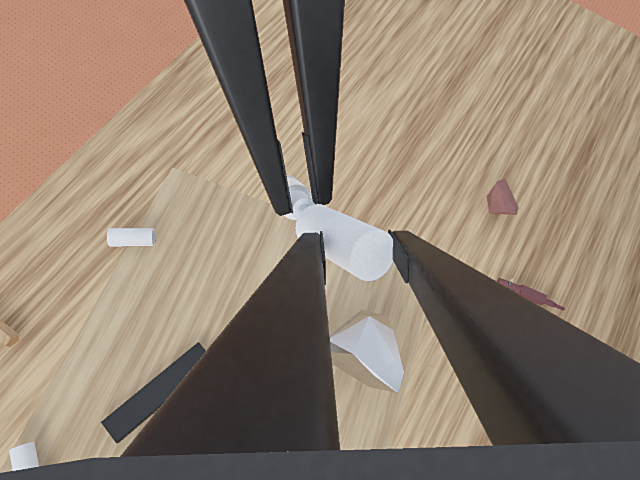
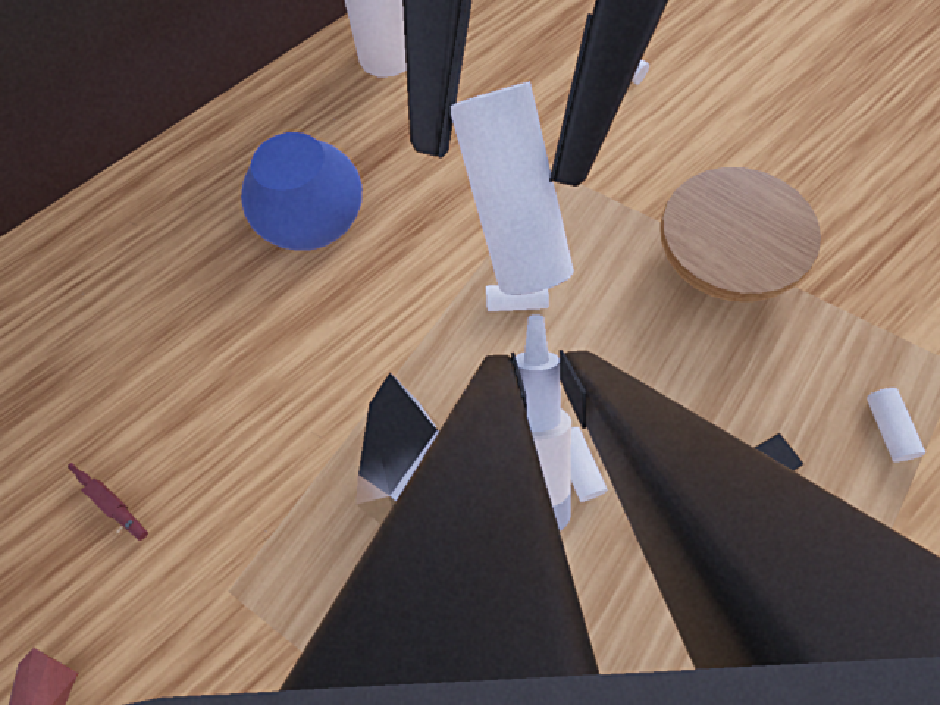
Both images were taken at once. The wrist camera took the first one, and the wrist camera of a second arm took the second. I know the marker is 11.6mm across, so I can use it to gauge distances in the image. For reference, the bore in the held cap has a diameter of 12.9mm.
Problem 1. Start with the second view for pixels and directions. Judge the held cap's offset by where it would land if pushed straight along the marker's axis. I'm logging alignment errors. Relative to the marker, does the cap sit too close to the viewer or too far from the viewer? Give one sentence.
It sits too far from the viewer.
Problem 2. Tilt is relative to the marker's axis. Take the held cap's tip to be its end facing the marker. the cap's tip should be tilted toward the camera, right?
no
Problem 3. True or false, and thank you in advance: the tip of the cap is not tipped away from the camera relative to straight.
True
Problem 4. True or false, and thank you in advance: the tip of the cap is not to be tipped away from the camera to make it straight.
False
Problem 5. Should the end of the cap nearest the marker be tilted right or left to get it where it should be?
left
